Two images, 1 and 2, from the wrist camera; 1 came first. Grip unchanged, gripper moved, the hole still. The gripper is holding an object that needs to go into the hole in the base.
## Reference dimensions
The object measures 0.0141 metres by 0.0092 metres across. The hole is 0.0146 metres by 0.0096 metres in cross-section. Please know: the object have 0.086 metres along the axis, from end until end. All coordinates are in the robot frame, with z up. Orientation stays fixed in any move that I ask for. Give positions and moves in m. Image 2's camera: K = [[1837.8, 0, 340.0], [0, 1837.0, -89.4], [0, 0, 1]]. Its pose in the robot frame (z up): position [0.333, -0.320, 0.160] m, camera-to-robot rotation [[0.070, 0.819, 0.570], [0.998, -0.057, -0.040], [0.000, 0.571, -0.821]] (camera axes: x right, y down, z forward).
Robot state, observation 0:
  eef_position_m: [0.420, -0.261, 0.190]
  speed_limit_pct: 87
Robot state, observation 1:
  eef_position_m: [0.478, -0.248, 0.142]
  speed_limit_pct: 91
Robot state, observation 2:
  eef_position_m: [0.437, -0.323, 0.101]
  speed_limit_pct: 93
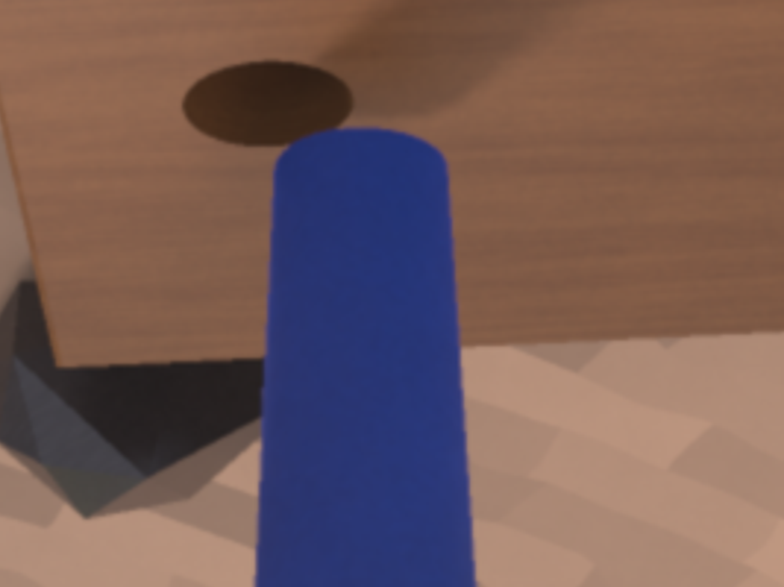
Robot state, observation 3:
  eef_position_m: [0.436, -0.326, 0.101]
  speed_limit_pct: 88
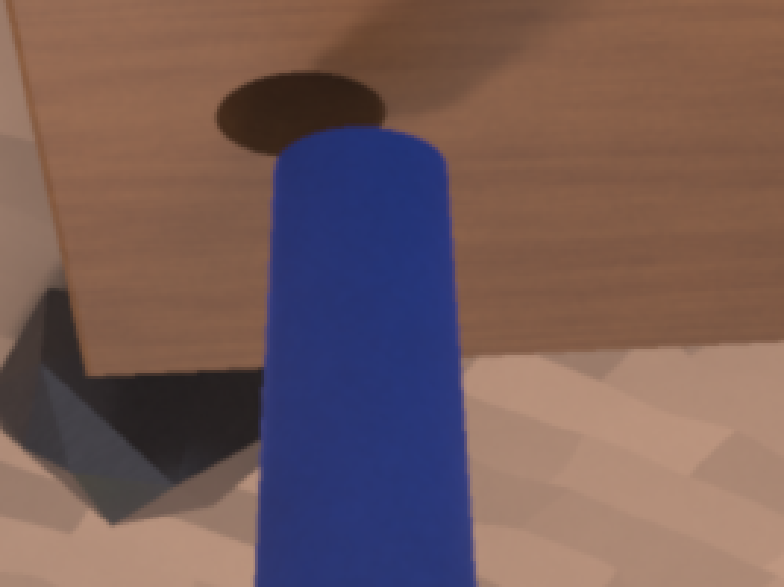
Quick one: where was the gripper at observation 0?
[0.420, -0.261, 0.190]
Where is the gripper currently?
[0.436, -0.326, 0.101]
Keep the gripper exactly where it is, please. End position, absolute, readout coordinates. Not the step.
[0.436, -0.326, 0.101]
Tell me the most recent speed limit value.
88%
